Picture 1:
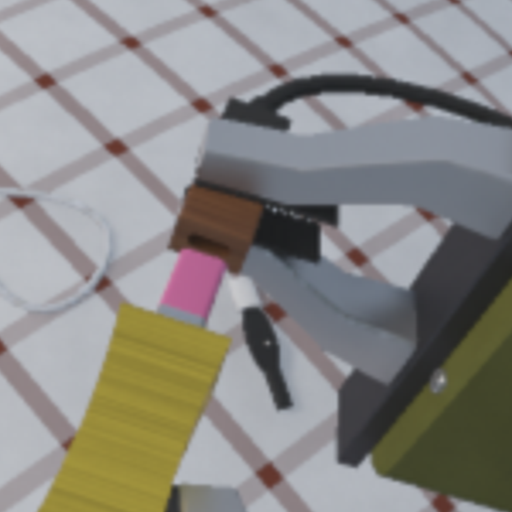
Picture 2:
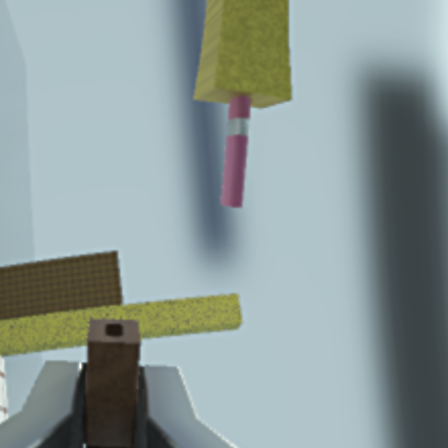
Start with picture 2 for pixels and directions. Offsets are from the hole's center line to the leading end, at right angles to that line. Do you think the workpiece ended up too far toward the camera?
No

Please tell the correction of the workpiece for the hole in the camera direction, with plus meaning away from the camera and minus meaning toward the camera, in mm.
-2.0 mm

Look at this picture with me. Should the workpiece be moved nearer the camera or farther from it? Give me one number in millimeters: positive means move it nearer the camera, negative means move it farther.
+2.0 mm

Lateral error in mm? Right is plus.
17.6 mm
